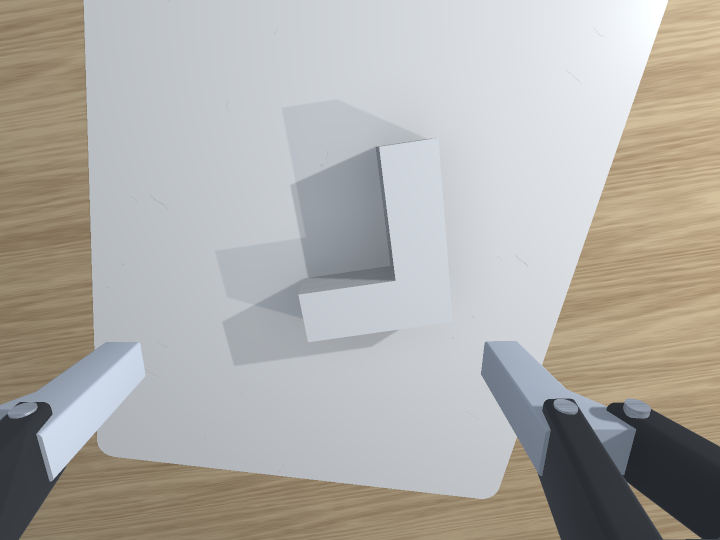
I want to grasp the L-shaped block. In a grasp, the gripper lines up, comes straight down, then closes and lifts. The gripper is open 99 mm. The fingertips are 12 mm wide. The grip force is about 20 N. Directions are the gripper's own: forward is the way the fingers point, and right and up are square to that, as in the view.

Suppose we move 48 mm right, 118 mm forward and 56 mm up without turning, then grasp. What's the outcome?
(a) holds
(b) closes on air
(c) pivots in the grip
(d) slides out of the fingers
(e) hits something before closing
a

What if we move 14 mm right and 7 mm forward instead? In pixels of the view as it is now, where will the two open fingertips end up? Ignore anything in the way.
[200, 348] and [520, 347]

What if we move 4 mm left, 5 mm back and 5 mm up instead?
[113, 353] and [475, 352]

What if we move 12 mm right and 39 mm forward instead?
[224, 307] and [480, 307]
